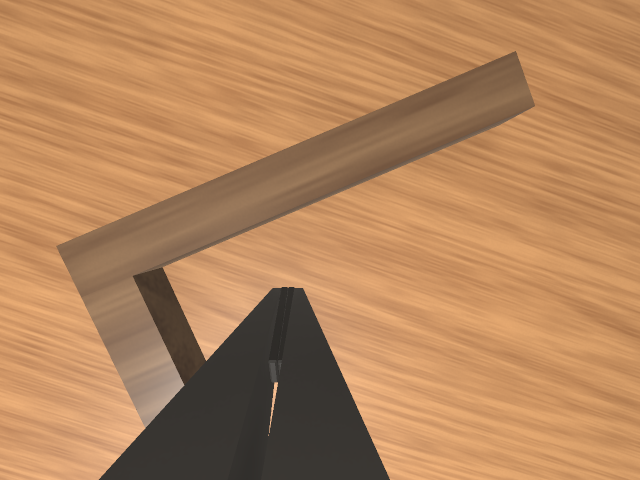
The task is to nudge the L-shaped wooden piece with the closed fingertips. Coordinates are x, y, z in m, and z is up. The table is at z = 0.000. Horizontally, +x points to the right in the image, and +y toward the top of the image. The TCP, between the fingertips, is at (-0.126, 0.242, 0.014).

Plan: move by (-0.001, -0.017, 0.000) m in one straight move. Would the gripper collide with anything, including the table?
No.

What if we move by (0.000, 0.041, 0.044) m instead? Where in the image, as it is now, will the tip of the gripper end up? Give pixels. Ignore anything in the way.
(264, 150)

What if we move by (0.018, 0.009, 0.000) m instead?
(336, 271)

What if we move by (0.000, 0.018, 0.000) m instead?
(288, 248)

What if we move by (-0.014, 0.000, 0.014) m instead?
(238, 308)

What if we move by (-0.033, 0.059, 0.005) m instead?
(185, 127)

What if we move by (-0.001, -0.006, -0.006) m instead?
(286, 306)
